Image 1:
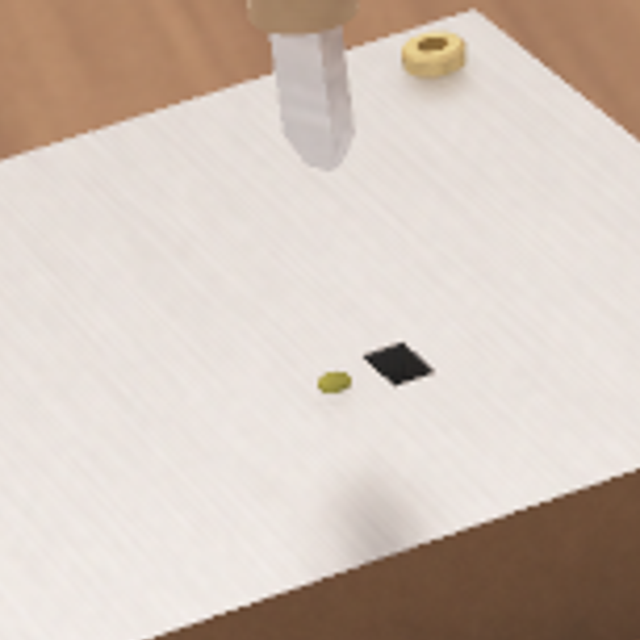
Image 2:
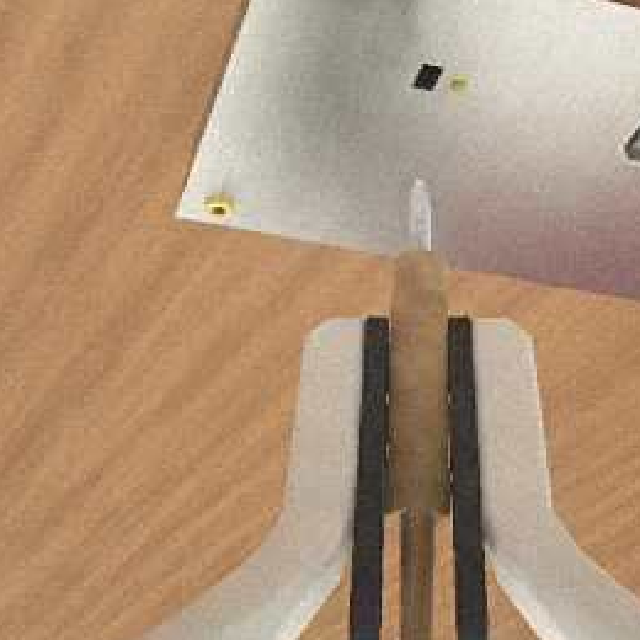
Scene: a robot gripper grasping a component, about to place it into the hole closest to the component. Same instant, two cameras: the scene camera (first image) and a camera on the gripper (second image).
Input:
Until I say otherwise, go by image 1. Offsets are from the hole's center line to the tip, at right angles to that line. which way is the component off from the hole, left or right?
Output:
left
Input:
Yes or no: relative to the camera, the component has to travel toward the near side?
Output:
Yes
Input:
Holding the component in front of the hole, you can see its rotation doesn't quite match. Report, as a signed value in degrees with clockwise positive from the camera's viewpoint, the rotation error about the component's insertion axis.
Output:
-25 degrees
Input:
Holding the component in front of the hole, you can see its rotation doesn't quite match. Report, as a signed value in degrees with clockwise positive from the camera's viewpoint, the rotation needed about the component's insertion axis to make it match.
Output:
+25 degrees
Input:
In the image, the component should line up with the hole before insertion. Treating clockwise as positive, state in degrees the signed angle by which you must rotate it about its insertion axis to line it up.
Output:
+25°
